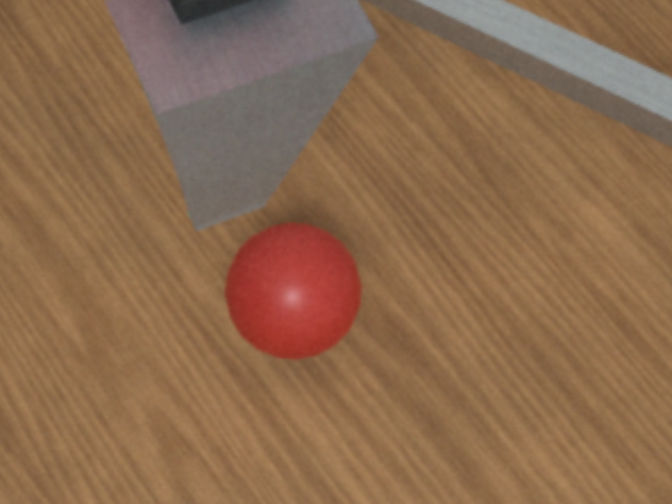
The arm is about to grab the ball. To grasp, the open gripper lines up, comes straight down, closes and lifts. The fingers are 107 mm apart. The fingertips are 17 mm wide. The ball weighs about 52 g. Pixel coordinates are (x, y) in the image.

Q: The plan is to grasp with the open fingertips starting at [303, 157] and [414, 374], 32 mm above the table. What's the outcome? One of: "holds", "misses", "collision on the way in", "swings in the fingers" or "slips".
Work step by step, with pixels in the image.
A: Way in: clear.
The fingers overlap it by 15 mm from their tips.
They meet a corner or a slope.
That's too steep for friction to hold.
Answer: slips
